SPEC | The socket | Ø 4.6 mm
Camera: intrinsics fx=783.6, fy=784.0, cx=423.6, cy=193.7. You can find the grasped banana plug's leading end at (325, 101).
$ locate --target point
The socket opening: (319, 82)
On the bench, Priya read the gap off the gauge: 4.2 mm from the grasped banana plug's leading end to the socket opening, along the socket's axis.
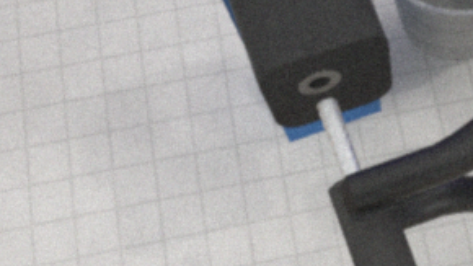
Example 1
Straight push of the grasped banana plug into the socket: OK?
Yes. It's lined up and straight, so push it straight in.
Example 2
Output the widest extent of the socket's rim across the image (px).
23
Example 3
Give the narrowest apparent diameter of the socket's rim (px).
10
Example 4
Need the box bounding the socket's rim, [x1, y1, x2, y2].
[308, 76, 330, 88]
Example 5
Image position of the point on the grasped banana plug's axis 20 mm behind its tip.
(358, 192)
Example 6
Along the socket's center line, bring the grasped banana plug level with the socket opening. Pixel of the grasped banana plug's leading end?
(319, 83)
